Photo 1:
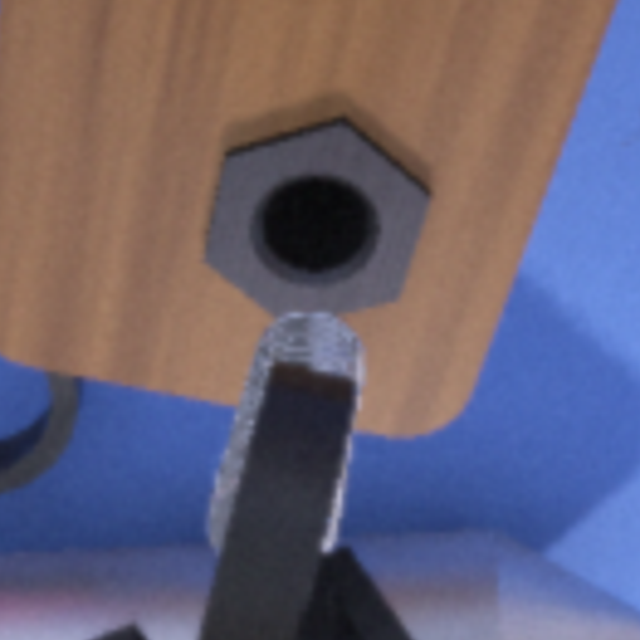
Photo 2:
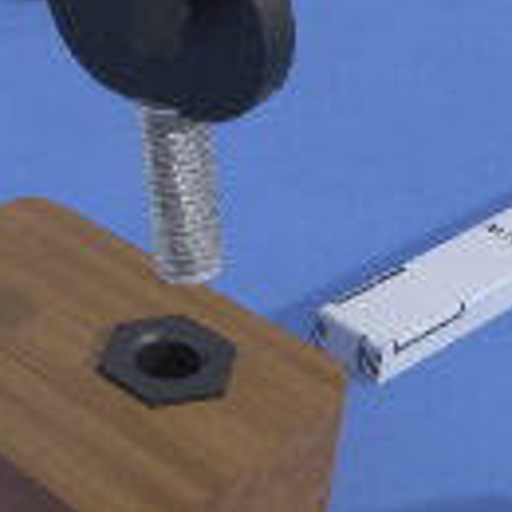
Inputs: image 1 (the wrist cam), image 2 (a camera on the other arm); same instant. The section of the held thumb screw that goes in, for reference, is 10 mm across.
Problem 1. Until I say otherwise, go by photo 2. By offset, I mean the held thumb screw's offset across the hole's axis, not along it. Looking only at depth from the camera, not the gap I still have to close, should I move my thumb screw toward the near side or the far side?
Toward the far side.
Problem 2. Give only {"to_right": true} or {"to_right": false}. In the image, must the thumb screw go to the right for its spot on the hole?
{"to_right": false}
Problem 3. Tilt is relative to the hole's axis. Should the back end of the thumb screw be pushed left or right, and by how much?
Right, 9°
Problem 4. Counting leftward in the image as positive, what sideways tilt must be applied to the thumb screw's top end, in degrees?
-9°
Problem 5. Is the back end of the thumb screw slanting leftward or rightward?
It slants leftward.
